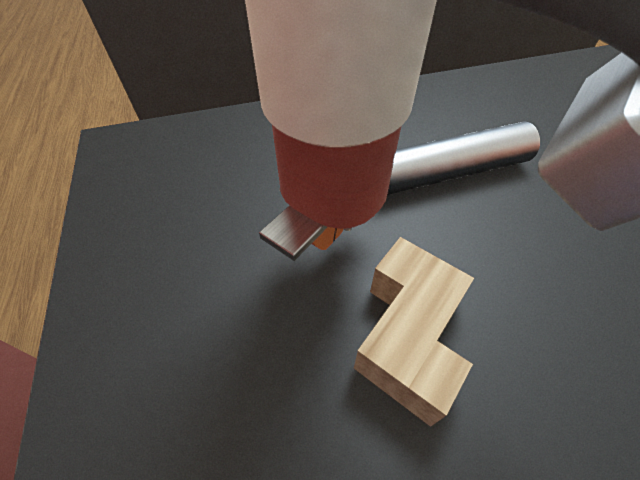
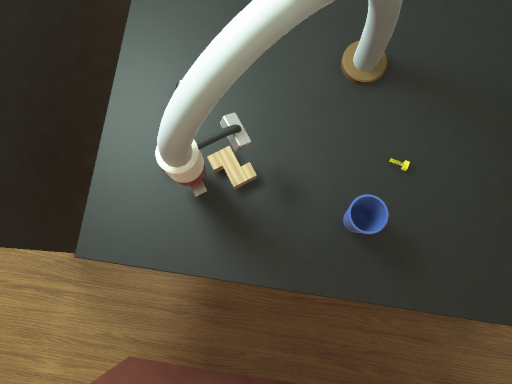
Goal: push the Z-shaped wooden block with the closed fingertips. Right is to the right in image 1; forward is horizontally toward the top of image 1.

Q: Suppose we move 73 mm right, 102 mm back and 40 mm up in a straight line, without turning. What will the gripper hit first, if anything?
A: The Z-shaped wooden block
